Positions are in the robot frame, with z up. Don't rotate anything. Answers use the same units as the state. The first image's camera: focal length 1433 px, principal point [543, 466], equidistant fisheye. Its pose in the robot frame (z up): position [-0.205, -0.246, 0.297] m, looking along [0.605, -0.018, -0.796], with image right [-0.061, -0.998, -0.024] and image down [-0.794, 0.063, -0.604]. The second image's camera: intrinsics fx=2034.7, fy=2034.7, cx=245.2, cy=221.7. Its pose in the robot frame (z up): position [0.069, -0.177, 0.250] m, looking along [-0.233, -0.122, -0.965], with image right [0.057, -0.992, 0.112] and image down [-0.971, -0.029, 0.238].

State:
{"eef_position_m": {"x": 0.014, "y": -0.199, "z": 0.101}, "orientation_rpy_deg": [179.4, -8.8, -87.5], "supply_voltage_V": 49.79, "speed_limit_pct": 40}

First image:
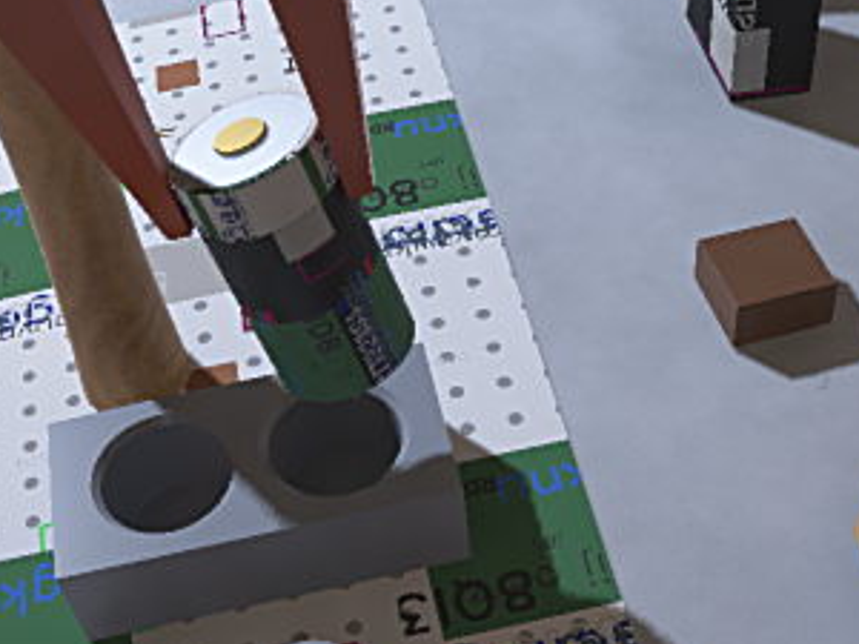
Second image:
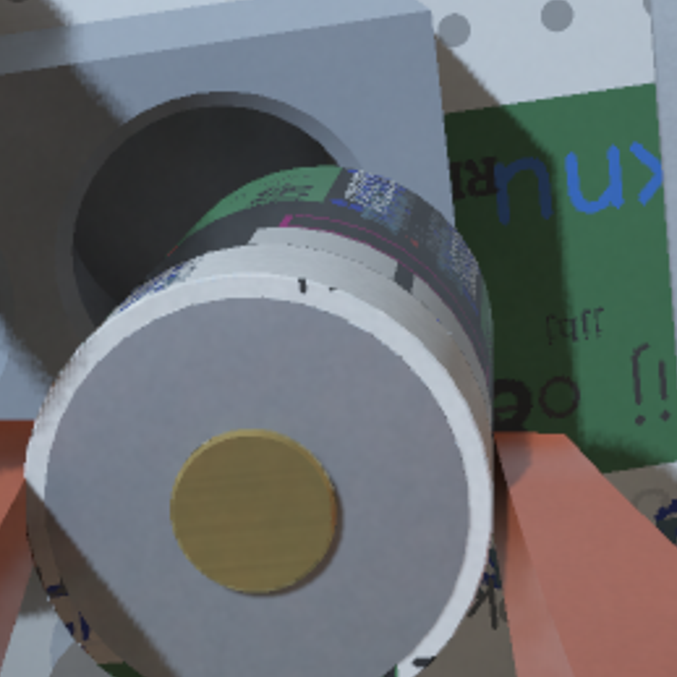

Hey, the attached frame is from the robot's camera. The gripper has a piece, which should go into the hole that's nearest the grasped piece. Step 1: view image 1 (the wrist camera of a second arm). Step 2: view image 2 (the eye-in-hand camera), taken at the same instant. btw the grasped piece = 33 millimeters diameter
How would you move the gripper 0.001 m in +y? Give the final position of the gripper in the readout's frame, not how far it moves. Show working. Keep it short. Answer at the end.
Now at {"x": 0.014, "y": -0.199, "z": 0.101}
Move by {"x": 0.000, "y": 0.001, "z": 0.000}
x: 0.014 + 0.000 = 0.014
y: -0.199 + 0.001 = -0.198
z: 0.101 + 0.000 = 0.101
Answer: {"x": 0.014, "y": -0.198, "z": 0.101}
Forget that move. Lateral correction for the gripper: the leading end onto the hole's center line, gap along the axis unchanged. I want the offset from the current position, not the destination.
{"x": 0.000, "y": 0.007, "z": 0.000}
